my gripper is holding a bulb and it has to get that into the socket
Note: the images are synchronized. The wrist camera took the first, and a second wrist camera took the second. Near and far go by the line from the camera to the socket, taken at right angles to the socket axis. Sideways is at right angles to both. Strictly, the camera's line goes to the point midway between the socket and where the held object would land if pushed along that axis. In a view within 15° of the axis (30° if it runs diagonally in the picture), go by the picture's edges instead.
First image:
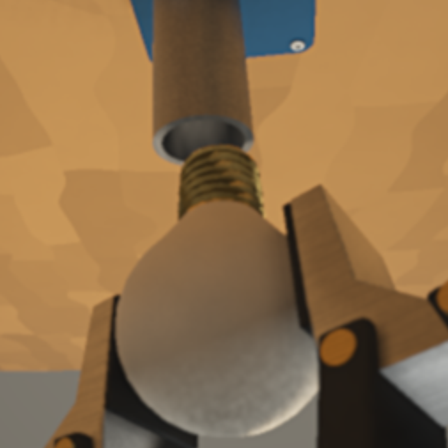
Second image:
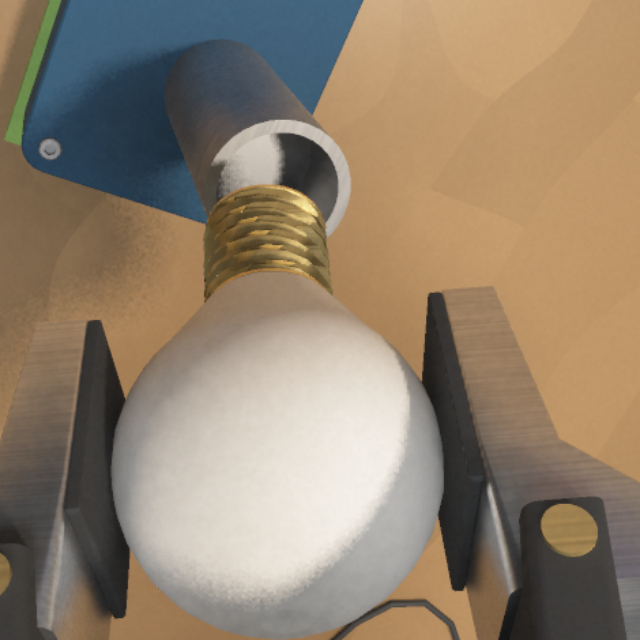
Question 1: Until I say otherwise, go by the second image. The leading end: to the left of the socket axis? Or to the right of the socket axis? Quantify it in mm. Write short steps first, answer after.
Leading end at [264, 227], socket at [278, 192]
Gap along the axis ≈ 9.6 mm
Pushed straight in, it lands at [251, 202]
Its miss has a component of 28.0 px to the left
Scale that way ≈ 6.76 px/mm
Offset = 28.0 / 6.76 = 4.1 mm
Answer: left, 4.1 mm
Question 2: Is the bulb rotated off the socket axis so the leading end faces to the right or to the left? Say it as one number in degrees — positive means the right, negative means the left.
+16
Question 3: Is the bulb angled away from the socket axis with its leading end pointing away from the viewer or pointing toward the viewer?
toward
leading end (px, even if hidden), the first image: [219, 174]
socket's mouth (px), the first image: [203, 142]
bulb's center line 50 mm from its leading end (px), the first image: [229, 390]
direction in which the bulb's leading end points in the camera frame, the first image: [-0.06, -0.72, 0.69]
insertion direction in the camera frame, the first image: [-0.08, -0.92, 0.39]
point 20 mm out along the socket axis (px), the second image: [311, 248]
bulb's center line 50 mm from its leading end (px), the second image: [283, 562]
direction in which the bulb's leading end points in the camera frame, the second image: [-0.06, -0.72, 0.69]
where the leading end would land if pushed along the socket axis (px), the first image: [216, 135]
